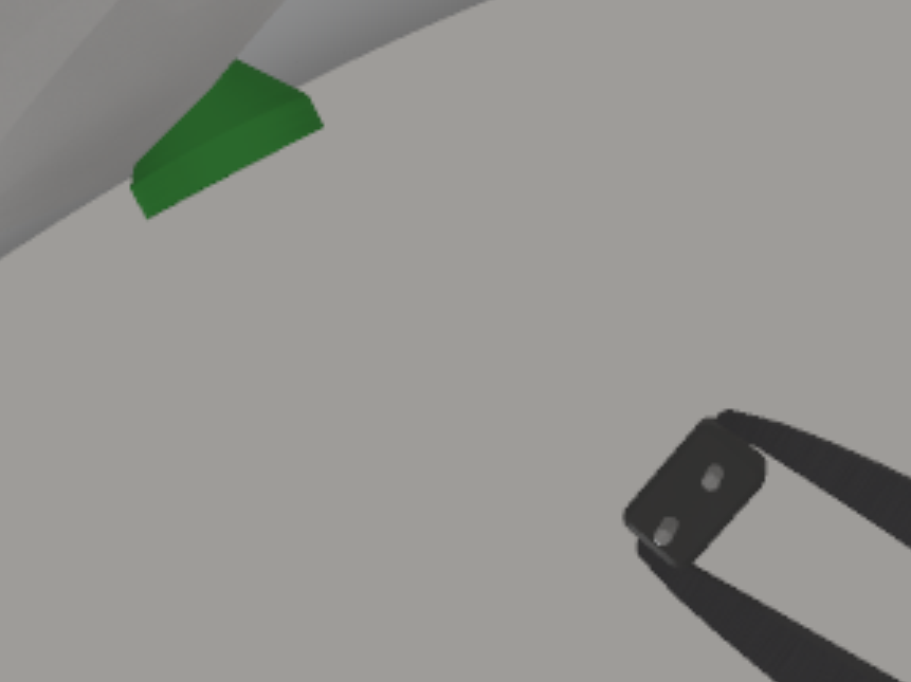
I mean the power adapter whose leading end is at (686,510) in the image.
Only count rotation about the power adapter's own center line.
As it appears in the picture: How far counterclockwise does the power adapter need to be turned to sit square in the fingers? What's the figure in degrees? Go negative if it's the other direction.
8

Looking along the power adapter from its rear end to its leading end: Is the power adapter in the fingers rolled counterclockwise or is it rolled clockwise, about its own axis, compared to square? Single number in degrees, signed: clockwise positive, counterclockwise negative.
-8

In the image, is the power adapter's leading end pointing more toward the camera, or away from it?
toward

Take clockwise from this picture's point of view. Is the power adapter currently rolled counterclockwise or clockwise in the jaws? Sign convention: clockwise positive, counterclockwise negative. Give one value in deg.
8
